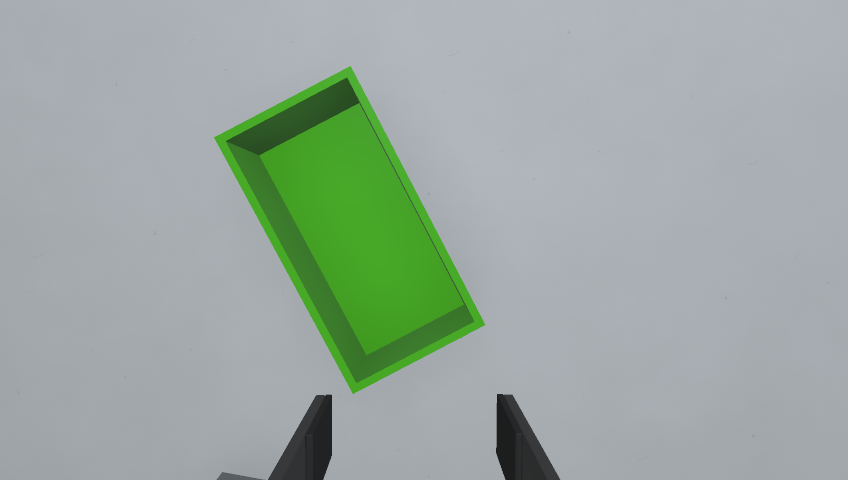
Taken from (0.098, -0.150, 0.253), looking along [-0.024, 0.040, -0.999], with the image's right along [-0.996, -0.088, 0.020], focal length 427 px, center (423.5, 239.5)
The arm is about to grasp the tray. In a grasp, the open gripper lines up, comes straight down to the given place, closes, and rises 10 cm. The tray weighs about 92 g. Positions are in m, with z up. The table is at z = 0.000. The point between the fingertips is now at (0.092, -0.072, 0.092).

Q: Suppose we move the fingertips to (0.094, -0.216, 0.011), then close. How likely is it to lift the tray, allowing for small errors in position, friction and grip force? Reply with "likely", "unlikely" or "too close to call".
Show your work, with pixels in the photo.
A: Open fingertips: (377, 103) and (489, 104)
Their height above the table: 0.011 m
Way in: a finger hits the tray at (366, 107).
Answer: unlikely

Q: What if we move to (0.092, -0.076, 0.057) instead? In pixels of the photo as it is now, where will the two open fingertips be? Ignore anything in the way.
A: (347, 382) and (482, 381)

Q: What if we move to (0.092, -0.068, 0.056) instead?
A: (346, 397) and (481, 396)
